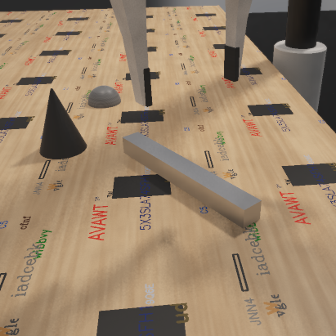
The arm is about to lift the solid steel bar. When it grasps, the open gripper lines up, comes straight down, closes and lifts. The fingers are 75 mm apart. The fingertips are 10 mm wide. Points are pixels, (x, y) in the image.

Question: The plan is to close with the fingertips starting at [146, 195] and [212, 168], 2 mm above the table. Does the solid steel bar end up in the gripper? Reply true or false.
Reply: true
